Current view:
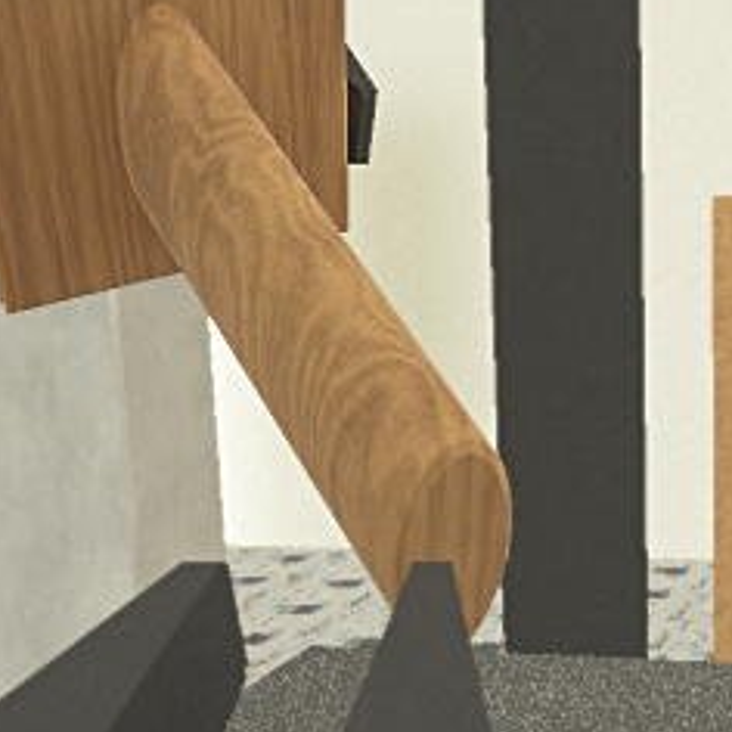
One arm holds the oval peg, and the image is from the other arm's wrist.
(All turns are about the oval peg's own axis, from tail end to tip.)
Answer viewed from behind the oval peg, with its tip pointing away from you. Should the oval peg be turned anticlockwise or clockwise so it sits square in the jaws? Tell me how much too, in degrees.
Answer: 16° anticlockwise
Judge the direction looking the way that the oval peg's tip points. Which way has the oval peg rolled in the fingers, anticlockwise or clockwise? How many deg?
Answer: 16° clockwise
